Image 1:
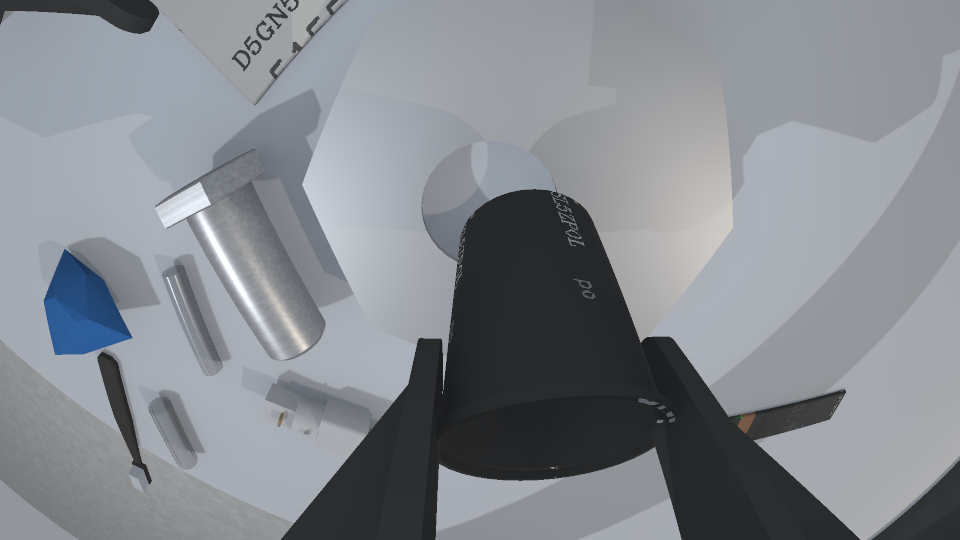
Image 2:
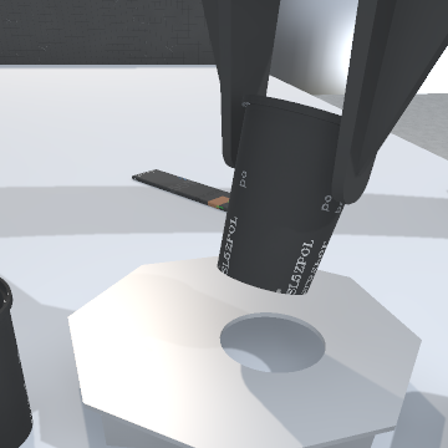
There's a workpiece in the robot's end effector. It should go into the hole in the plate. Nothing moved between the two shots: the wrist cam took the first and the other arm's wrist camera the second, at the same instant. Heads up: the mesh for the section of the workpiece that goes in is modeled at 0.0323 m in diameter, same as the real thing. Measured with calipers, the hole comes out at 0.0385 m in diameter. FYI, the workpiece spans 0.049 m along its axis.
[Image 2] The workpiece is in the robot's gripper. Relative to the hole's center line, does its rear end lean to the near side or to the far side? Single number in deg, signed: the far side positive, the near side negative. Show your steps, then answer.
If it were straight, the workpiece would be seen about 63° from end-on
It's seen about 78° from end-on
Its rear end leans 78 - 63 = 15° to the far side, so its tip points to the near side
So: 15

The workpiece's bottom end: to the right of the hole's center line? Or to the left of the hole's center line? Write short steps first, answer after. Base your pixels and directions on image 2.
Tip at (262, 278), hole at (272, 340)
Gap along the axis ≈ 21.4 mm
Pushed straight in, it lands at (256, 330)
Its miss has a component of 16.6 px left
Scale that way ≈ 2.72 px/mm
Offset = 16.6 / 2.72 = 6.1 mm
So: Left

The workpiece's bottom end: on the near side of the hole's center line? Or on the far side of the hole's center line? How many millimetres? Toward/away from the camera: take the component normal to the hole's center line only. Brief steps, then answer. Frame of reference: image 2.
Image 2: tip at (262, 278), hole at (272, 340)
Image 1: tip at (528, 244), hole at (490, 208)
Let g be the gap along the axis, d the offset away from image 2's camera, and s the offset to the right in image 2
s ≈ -6.1 mm
In image 2 it looks 20.6 mm out along the axis: 0.83 g + 0.56 d + 0.01 s = 20.6
In image 1 it looks 9.4 mm out along the axis: 0.36 g + 0.83 d + 0.43 s = 9.4
Solving: g = 21.4 mm, d = 5.2 mm
So: 5.2 mm to the far side
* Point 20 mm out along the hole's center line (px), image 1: (494, 238)
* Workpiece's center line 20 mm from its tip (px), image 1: (537, 312)
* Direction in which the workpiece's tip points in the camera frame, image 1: [-0.02, -0.74, 0.68]
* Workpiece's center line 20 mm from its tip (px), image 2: (280, 218)
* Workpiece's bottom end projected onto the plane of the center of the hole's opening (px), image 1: (518, 211)

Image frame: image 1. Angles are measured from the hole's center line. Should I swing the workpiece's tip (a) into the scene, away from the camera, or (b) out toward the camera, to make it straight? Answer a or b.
a

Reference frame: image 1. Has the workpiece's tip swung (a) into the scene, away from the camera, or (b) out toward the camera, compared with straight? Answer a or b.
b

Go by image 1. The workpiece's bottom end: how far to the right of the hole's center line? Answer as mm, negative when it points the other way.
7.7

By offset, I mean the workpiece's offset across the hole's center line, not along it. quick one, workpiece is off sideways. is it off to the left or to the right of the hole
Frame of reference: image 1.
to the right
